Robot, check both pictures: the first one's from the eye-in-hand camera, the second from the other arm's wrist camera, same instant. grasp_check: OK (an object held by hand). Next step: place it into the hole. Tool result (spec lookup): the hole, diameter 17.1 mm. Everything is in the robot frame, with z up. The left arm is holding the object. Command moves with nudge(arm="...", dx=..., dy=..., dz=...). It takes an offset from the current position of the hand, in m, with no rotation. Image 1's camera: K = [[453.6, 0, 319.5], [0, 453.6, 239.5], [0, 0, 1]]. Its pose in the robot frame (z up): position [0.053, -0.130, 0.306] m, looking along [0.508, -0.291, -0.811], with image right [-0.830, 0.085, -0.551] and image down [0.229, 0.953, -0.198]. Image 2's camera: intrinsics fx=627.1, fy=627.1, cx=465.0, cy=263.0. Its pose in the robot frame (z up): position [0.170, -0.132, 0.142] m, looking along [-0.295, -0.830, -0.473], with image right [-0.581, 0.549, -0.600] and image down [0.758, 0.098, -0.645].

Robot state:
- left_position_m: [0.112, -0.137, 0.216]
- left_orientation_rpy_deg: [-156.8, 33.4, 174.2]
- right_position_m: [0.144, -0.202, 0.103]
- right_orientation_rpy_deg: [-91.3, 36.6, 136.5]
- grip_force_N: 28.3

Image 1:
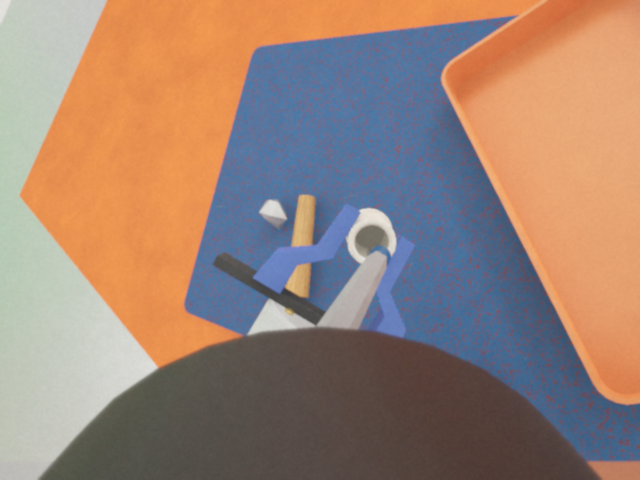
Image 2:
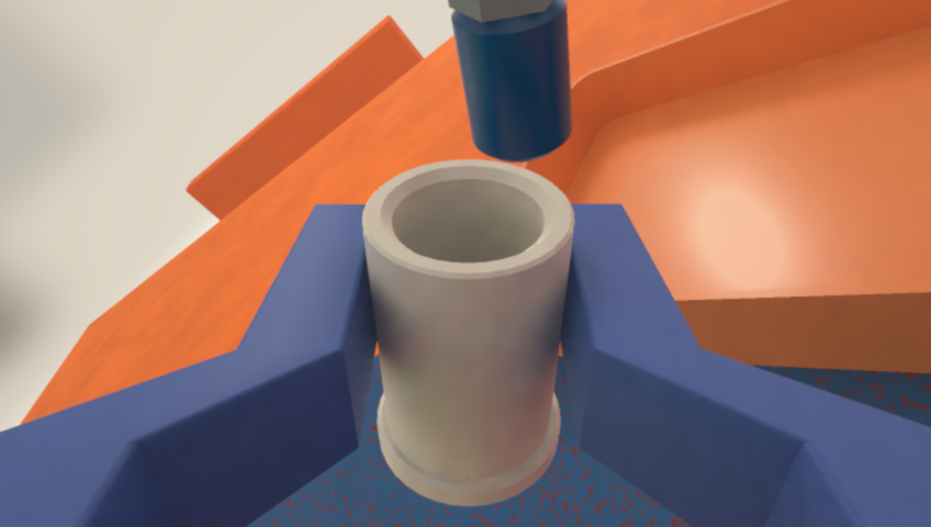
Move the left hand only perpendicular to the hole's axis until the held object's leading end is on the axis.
nudge(arm="left", dx=0.002, dy=-0.004, dz=0.003)
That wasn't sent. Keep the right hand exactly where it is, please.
nudge(arm="right", dx=0.000, dy=0.000, dz=0.000)
